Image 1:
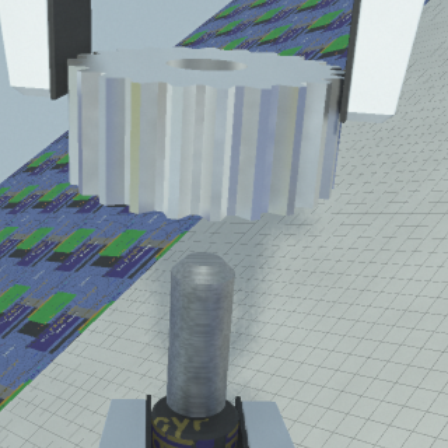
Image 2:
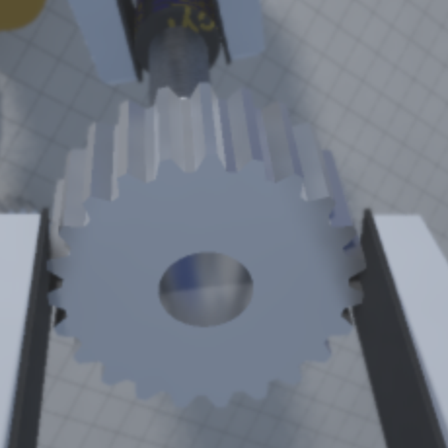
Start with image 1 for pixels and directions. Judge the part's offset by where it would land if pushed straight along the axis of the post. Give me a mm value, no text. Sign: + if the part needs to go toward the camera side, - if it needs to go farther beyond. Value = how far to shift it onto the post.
5.1

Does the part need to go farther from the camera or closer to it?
Closer to the camera, by 5.1 mm.

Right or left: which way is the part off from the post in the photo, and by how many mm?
Left, 1.1 mm

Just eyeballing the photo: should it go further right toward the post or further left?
It should go further right.

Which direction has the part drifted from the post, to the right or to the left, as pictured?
It has drifted to the left.
